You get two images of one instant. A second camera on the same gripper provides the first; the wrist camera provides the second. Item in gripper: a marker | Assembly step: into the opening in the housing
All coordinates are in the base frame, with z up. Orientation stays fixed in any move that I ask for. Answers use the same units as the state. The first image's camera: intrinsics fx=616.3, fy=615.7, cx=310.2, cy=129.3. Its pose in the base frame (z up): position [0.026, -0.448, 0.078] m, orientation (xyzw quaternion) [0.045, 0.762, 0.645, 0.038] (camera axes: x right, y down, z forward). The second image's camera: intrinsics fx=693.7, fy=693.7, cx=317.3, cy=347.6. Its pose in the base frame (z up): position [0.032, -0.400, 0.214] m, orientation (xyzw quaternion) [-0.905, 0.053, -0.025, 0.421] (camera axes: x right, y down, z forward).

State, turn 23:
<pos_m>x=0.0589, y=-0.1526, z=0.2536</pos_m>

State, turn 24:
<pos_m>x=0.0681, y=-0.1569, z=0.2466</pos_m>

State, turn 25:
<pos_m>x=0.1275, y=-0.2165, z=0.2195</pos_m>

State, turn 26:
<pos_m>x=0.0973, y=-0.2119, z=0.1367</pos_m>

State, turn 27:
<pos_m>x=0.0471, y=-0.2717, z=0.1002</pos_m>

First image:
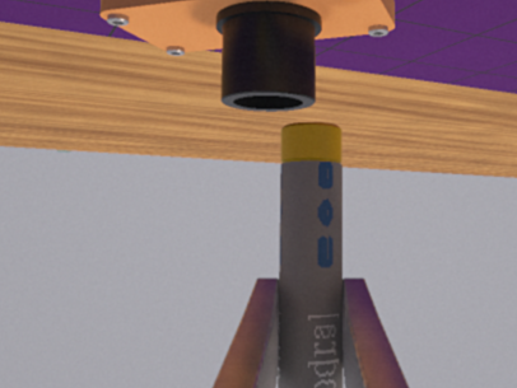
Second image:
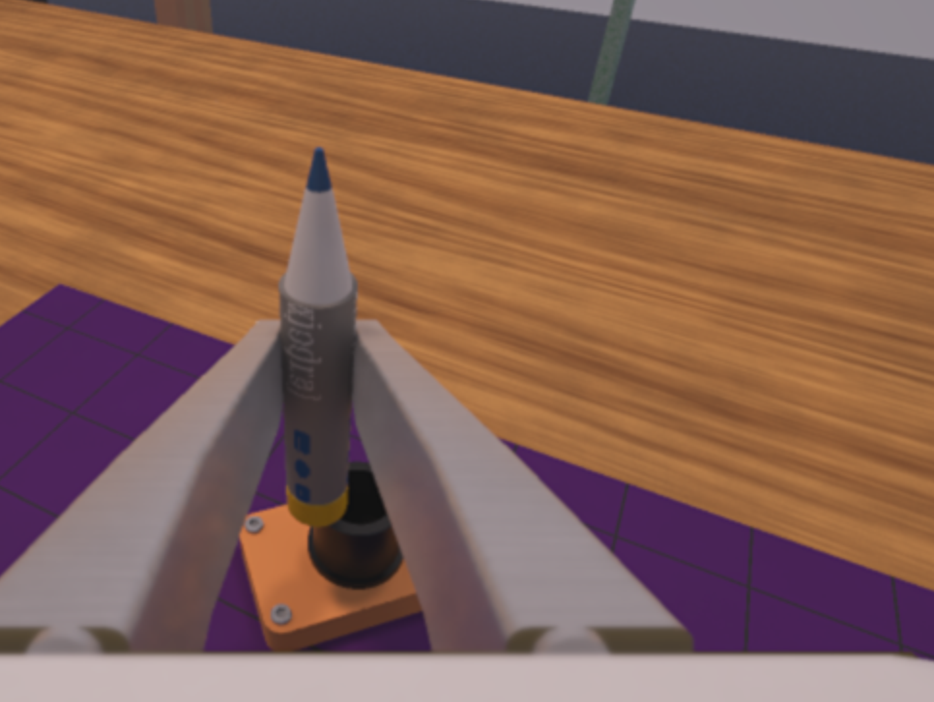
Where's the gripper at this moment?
x=0.0471, y=-0.2717, z=0.1002
